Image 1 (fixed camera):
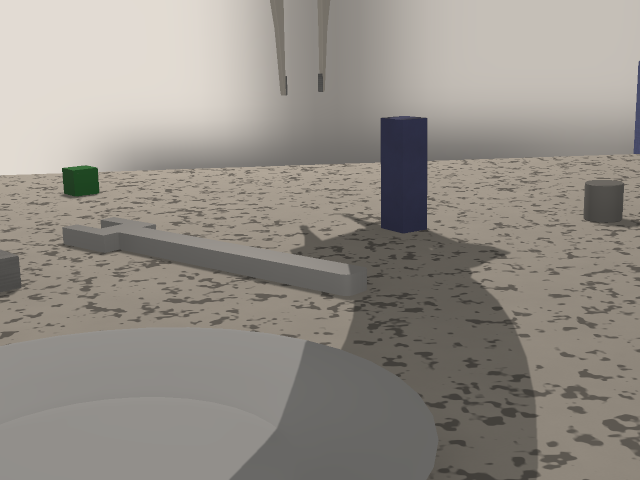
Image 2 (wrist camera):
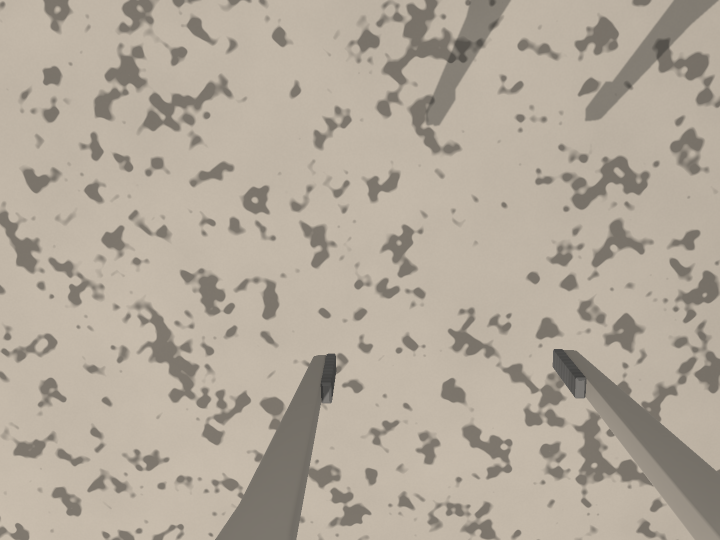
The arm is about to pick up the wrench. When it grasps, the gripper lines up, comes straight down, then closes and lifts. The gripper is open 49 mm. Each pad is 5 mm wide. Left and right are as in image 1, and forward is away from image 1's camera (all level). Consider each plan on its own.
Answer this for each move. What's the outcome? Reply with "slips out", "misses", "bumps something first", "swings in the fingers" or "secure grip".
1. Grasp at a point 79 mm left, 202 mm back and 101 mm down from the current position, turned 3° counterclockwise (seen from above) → secure grip
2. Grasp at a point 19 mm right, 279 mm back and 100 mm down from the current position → swings in the fingers
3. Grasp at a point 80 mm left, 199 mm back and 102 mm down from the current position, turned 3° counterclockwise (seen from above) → secure grip
